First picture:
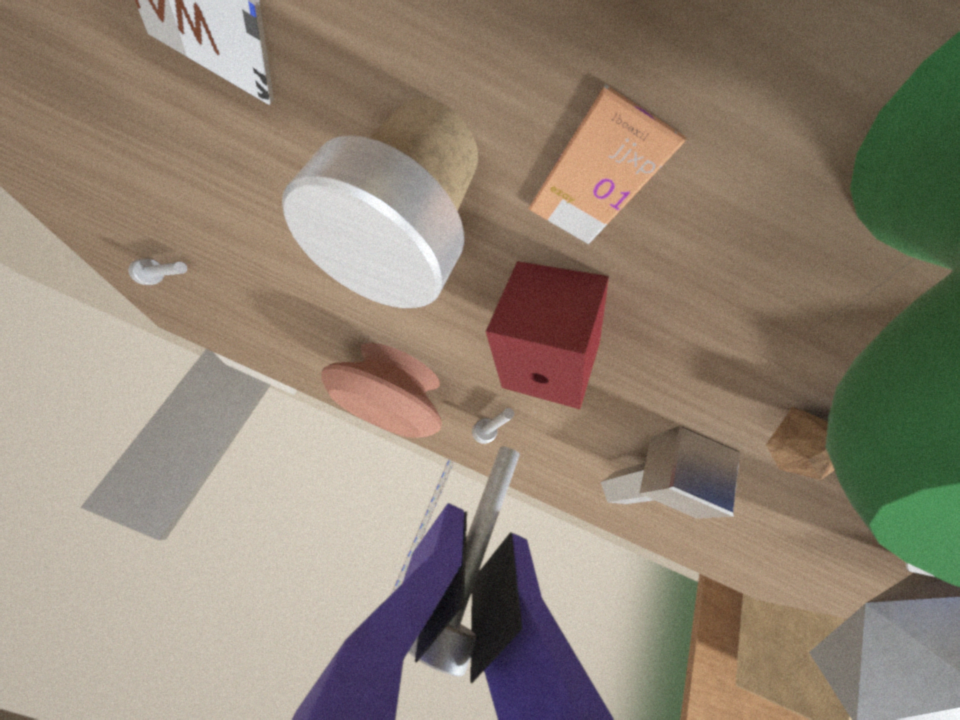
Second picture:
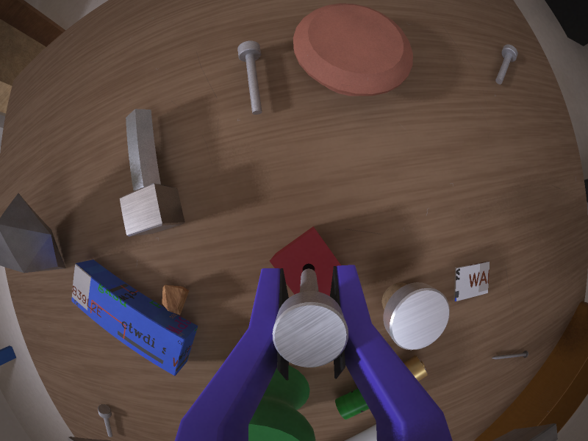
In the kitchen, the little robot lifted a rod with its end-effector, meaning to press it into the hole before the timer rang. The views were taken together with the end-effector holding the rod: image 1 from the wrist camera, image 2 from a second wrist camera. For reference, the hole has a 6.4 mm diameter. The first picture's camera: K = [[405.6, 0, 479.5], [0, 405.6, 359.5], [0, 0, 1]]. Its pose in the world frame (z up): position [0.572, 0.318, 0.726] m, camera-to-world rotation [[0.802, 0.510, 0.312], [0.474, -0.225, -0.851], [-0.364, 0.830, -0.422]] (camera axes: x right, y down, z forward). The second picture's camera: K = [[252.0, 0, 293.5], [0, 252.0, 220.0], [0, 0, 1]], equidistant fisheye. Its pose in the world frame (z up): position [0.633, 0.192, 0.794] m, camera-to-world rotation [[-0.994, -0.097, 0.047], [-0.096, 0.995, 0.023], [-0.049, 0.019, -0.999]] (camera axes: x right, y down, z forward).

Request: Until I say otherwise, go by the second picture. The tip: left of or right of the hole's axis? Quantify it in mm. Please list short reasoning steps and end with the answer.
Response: Tip at (308, 276), hole at (308, 269)
Gap along the axis ≈ 24.0 mm
Pushed straight in, it lands at (308, 264)
Its miss has a component of 0.4 px left
Scale that way ≈ 2.01 px/mm
Offset = 0.4 / 2.01 = 0.2 mm
Final answer: 0.2 mm left
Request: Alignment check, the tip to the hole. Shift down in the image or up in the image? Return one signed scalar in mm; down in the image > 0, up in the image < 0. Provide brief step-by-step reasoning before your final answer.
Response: Tip at (308, 276), hole at (308, 269)
Gap along the axis ≈ 24.0 mm
Pushed straight in, it lands at (308, 264)
Its miss has a component of 5.2 px up in the image
Scale that way ≈ 1.96 px/mm
Offset = 5.2 / 1.96 = 2.7 mm
Final answer: 2.7
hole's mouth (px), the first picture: (538, 378)
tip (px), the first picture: (509, 450)
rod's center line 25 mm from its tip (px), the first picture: (478, 538)
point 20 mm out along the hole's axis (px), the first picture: (517, 437)
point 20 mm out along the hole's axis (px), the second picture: (309, 279)
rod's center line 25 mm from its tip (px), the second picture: (309, 295)
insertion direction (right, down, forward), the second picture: [0.05, -0.02, 1.00]
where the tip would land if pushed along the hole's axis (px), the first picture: (535, 380)
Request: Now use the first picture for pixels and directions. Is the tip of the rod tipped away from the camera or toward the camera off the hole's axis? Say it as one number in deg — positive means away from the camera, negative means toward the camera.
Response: 0
